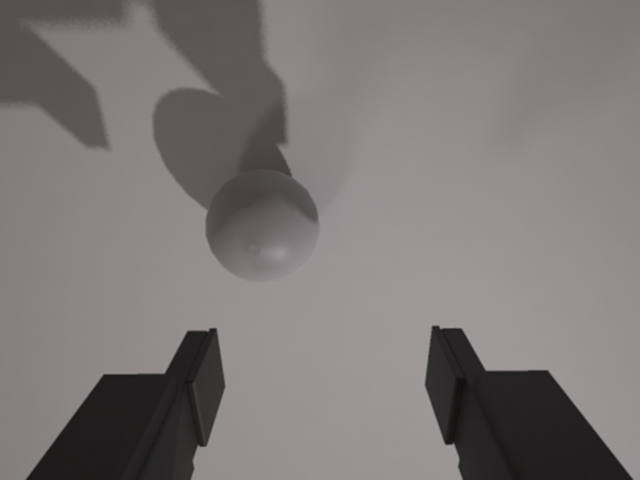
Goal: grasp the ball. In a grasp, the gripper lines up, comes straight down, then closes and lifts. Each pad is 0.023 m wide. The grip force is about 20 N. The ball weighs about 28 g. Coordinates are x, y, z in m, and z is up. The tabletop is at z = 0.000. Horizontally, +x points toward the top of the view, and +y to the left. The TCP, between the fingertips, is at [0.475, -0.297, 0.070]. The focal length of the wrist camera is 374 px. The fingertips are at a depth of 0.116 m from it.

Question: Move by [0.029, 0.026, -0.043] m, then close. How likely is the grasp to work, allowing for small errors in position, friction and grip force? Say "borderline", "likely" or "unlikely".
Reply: likely

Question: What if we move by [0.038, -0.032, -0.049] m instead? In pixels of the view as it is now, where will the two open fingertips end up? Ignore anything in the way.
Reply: [324, 195] and [488, 193]

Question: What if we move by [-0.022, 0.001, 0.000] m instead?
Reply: [225, 410] and [417, 408]

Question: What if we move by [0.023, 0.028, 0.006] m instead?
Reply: [106, 303] and [340, 301]

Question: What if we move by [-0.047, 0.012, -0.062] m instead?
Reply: [237, 349] and [362, 347]

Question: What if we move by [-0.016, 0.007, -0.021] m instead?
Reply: [222, 352] and [390, 351]

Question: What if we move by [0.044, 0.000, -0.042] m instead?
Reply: [237, 185] and [411, 182]

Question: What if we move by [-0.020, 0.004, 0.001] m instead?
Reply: [214, 408] and [409, 407]
